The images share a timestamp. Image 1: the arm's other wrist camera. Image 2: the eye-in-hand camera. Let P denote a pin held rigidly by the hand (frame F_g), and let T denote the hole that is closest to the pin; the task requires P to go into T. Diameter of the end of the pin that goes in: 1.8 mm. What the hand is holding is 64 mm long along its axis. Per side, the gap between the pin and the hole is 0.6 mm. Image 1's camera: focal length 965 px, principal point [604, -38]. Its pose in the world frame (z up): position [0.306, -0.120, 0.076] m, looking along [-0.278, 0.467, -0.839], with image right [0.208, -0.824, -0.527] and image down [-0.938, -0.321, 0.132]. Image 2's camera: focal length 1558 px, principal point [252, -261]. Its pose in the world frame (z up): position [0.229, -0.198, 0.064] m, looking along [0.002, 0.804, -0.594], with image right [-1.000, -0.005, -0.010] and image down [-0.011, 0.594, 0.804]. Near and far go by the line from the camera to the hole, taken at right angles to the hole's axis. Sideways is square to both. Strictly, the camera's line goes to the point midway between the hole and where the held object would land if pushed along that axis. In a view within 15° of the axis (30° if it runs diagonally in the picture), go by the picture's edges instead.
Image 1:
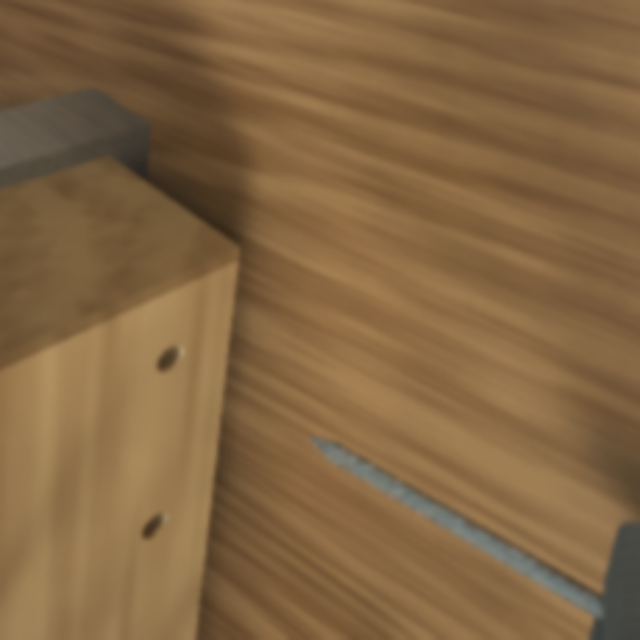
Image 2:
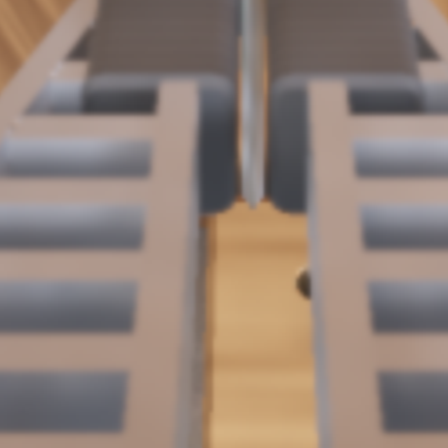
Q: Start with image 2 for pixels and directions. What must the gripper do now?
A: Swing the pin's rear end 8 deg closer to the camera, pivoting on its tip. Shift the pin 5.6 mm right and 1.4 mm farther from the camera. Then push it straight in.
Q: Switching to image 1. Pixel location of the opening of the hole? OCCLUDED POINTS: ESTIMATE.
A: [170, 358]
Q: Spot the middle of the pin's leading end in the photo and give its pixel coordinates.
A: [309, 437]
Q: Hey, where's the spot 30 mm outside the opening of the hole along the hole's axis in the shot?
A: [354, 510]
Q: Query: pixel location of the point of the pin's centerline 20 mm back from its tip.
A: [478, 535]
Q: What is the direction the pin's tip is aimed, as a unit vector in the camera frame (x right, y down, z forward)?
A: [-0.89, -0.29, 0.34]
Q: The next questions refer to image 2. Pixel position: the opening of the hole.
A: [310, 282]
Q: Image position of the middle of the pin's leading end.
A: [252, 208]
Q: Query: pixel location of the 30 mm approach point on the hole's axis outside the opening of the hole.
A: [320, 169]
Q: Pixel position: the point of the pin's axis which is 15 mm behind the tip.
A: [252, 115]
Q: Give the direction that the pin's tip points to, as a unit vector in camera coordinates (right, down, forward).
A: [0.00, 0.70, 0.71]
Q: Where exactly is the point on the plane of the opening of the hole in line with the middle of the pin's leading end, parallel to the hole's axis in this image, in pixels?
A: [253, 293]
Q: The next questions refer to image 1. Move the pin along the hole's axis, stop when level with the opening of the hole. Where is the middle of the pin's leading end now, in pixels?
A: [165, 321]
